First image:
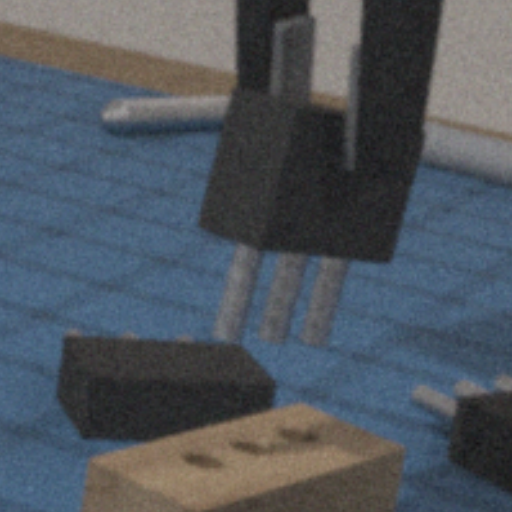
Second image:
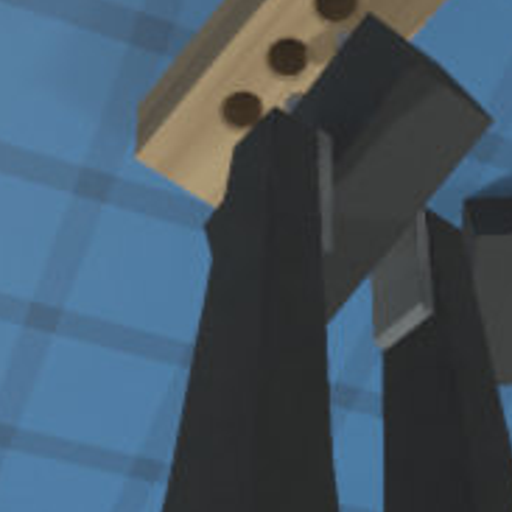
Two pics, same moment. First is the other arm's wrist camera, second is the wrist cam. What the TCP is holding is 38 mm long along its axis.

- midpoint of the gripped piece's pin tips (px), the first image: (270, 340)
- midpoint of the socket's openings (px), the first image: (253, 445)
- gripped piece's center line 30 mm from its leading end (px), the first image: (319, 161)
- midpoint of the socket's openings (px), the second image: (289, 59)
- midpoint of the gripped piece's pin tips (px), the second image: (299, 106)
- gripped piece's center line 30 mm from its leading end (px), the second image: (343, 185)
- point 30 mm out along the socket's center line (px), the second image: (305, 151)
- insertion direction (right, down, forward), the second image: [-0.10, -0.52, 0.85]
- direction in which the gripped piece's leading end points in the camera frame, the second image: [-0.21, -0.39, 0.90]
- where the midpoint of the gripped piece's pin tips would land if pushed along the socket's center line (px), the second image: (289, 54)
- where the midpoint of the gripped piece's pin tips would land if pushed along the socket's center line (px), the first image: (253, 444)

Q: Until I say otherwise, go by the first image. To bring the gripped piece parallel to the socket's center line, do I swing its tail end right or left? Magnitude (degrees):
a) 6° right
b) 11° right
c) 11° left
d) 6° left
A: d

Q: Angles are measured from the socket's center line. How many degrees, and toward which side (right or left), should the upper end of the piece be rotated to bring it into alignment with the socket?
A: 6° to the left

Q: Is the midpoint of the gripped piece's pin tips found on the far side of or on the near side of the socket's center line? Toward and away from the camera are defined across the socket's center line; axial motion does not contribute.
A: far side

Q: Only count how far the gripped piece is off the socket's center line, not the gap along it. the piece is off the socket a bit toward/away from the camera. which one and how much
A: away, 0.8 mm

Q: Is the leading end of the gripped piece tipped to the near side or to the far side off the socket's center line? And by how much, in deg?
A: near side, 8°
